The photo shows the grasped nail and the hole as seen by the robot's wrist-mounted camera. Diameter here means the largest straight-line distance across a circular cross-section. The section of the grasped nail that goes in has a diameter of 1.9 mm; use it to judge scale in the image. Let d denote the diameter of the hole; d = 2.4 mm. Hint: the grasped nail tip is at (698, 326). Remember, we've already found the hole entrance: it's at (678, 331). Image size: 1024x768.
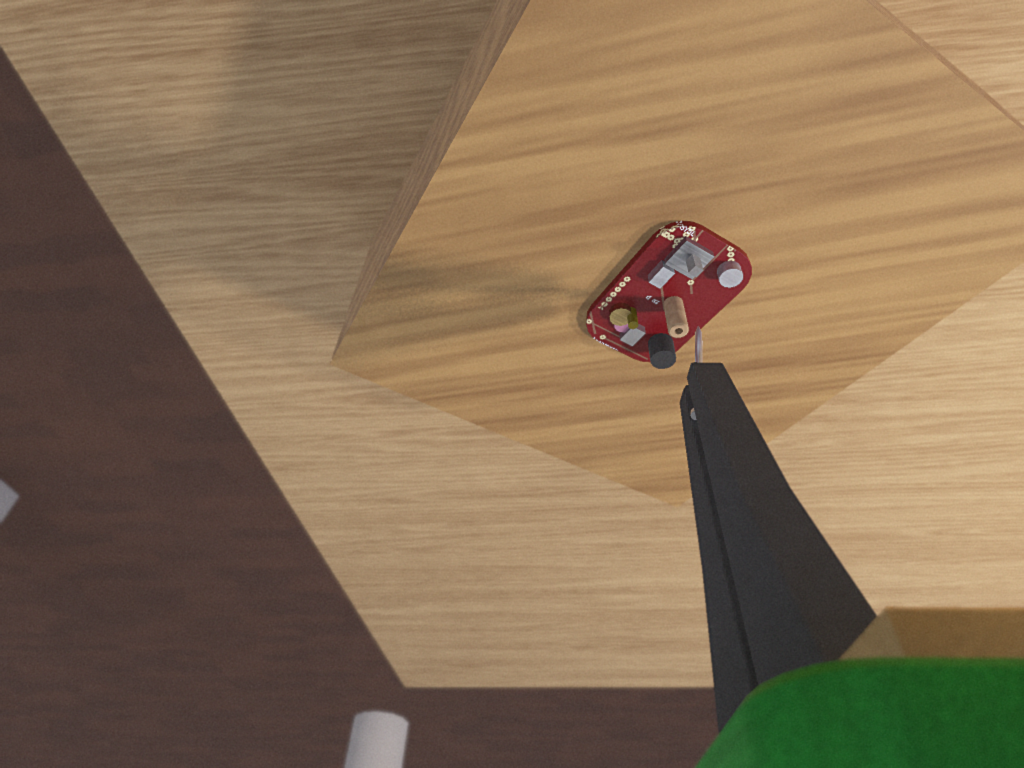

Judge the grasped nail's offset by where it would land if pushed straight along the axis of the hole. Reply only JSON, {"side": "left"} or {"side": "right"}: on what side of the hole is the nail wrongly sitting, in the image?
{"side": "right"}
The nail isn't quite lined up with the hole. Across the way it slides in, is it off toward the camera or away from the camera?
toward
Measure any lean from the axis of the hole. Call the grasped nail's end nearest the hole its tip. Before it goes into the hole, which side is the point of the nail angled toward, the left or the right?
It's angled toward the right.
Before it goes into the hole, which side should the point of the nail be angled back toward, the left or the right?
It should be angled back toward the left.
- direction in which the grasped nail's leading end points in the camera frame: [0.19, -0.70, 0.69]
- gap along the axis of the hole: 1.5 mm
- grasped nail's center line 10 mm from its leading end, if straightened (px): (704, 350)
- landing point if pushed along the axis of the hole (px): (697, 322)
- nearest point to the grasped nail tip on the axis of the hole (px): (679, 334)
